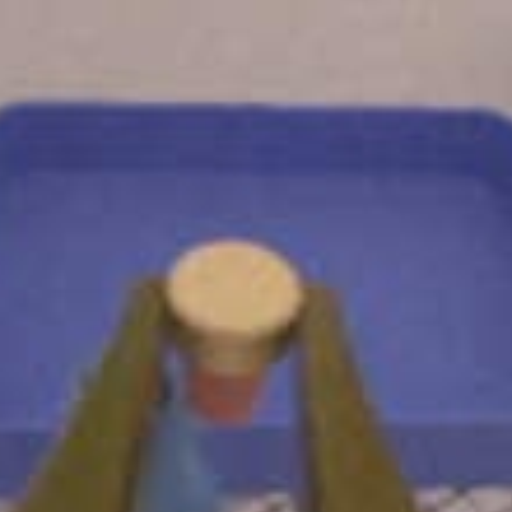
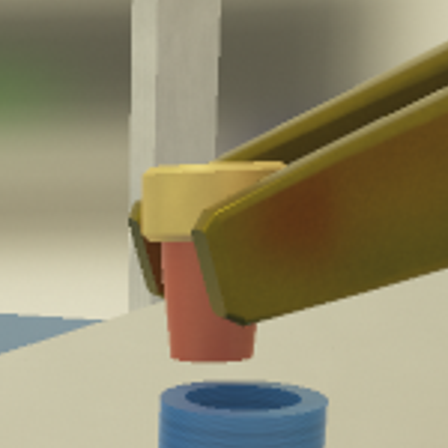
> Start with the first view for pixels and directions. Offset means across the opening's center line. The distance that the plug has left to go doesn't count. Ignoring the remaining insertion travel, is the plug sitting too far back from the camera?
No.

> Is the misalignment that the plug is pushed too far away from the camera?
No

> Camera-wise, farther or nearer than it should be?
Nearer

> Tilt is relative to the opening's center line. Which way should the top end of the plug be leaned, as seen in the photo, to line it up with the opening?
Left

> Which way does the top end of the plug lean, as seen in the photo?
Right

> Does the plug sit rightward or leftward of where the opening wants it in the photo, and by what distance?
Rightward, 16 mm

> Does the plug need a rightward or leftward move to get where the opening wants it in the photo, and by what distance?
Leftward, 16 mm
